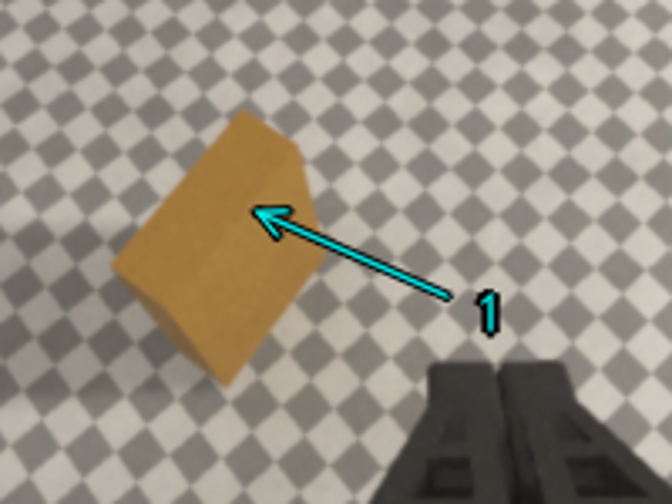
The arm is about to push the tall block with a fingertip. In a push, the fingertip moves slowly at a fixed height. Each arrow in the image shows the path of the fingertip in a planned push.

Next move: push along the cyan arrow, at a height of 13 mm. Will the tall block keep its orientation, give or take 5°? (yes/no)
no
